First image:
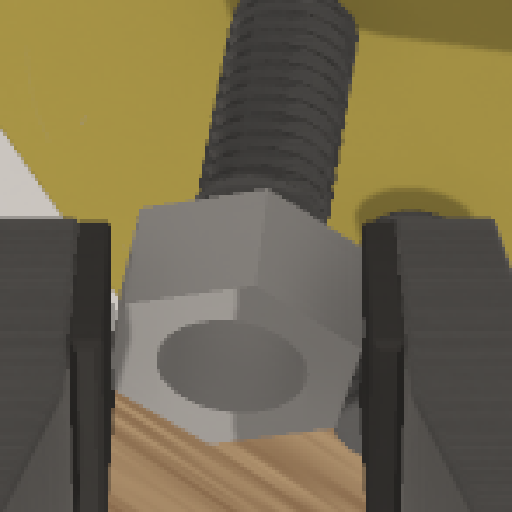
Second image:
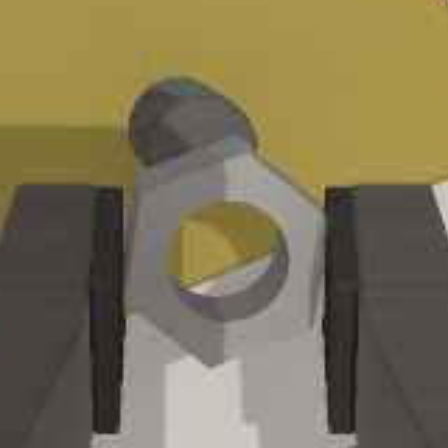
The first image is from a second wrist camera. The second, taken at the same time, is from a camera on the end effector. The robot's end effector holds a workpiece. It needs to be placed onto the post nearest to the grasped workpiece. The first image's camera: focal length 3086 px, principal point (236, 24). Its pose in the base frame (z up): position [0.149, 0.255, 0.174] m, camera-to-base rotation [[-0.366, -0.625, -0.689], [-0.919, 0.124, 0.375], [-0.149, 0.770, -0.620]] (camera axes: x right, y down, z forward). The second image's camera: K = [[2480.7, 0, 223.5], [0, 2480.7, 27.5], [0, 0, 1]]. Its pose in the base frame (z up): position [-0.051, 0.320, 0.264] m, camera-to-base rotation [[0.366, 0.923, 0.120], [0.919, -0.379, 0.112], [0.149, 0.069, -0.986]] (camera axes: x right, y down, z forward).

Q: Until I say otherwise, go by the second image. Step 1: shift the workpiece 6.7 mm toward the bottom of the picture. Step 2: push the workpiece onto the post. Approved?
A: Not yet. That move goes the wrong way. Tilt the workpiece's back end 2.3° to the right and 4.1° toward the top of the picture, pivoting on its leading end. Shift the workpiece 6.7 mm toward the top of the picture. Then slide it straight on.
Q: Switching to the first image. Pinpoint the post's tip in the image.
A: (260, 221)
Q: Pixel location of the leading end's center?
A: (244, 268)
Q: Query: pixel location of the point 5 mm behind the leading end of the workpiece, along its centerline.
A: (237, 326)
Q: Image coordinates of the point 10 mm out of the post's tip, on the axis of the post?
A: (240, 336)
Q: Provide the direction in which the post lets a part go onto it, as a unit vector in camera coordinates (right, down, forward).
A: [0.15, -0.77, 0.62]
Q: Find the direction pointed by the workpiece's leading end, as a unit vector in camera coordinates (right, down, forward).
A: [0.11, -0.73, 0.68]
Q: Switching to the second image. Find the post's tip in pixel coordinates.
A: (204, 149)
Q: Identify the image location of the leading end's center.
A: (217, 238)
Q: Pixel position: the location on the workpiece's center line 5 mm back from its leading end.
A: (223, 251)
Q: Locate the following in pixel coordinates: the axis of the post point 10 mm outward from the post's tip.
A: (221, 163)
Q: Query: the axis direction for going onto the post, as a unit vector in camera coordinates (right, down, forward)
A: [-0.15, -0.07, 0.99]
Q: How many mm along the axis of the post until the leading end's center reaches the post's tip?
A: 8.8 mm
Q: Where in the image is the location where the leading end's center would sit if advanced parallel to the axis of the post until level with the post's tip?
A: (203, 223)
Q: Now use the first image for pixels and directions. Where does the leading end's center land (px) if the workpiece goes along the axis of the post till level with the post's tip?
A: (263, 167)
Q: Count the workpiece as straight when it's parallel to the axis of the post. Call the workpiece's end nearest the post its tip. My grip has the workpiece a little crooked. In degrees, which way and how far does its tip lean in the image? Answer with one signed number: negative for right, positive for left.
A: 1.9°
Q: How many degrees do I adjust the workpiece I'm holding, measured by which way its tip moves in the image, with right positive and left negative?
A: 1.9°
